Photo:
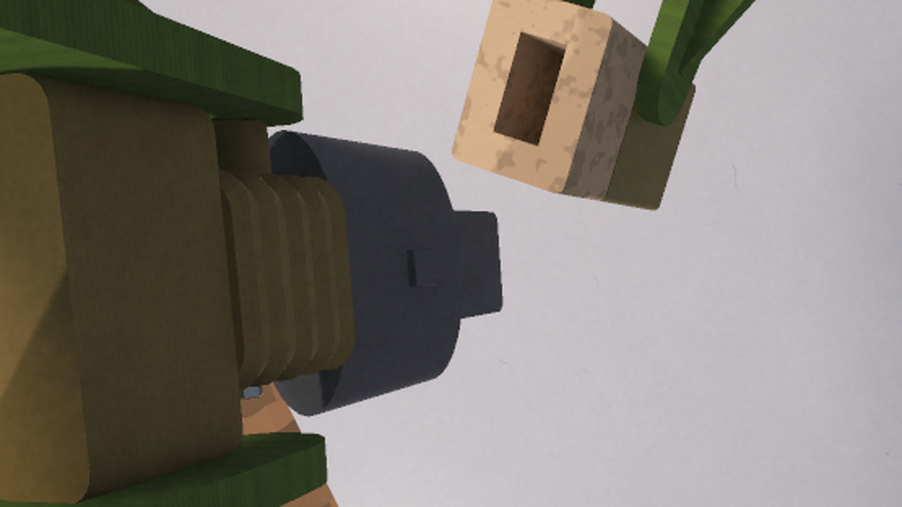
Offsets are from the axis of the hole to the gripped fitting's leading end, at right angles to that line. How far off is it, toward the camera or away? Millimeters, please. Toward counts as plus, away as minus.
-2 mm
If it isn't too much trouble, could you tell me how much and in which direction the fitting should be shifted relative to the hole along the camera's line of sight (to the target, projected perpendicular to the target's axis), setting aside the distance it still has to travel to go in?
2 mm toward the camera
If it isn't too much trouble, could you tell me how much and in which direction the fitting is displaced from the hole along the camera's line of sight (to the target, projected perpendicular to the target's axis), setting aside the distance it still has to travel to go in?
2 mm away from the camera
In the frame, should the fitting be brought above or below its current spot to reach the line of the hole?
Above
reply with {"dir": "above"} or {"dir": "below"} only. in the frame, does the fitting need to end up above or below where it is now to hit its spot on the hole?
{"dir": "above"}
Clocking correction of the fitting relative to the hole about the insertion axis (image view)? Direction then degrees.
CW 20.7 deg
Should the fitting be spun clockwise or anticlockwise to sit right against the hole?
clockwise
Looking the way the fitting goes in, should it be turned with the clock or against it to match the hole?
With it
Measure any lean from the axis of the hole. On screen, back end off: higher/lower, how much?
Lower, 1.7°
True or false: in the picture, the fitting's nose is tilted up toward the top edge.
True
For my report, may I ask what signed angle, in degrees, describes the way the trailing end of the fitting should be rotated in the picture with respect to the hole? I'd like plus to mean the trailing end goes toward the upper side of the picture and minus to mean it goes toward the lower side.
+1.7°
